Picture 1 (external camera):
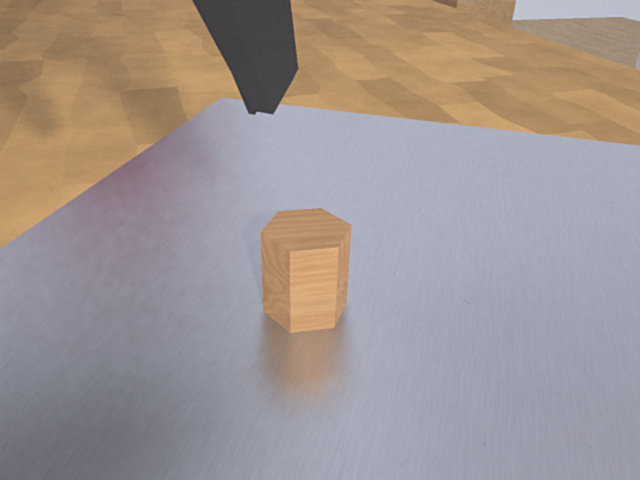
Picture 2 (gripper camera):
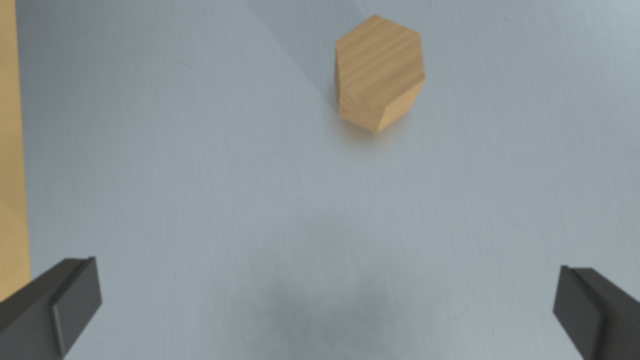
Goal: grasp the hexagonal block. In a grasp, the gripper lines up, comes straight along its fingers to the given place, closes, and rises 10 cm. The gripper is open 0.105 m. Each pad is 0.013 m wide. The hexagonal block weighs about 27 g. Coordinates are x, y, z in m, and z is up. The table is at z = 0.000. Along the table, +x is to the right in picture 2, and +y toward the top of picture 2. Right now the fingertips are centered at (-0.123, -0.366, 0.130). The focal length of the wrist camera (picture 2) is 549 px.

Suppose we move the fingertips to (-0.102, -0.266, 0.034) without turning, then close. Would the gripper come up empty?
No
